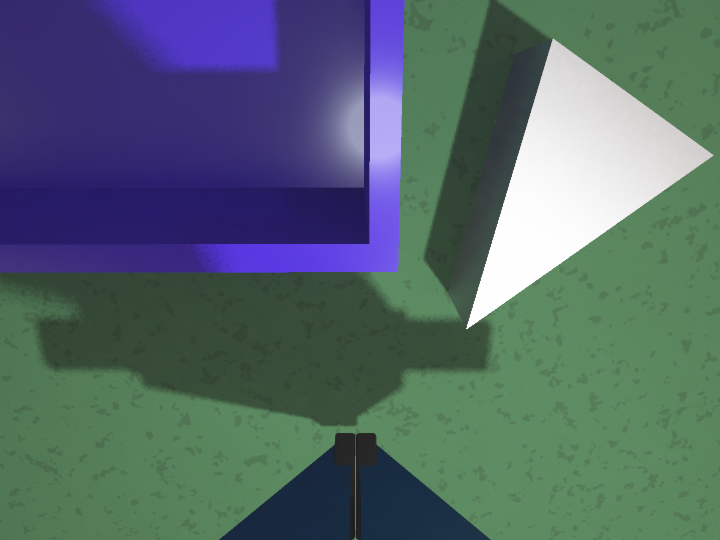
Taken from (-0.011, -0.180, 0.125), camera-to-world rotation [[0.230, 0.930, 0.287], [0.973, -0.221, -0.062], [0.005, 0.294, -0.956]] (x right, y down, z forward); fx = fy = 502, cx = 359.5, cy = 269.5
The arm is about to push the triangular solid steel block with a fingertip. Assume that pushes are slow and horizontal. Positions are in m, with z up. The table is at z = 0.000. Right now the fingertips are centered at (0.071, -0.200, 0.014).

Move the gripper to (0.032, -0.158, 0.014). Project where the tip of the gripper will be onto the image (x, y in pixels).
(493, 281)

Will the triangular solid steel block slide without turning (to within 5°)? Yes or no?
Yes
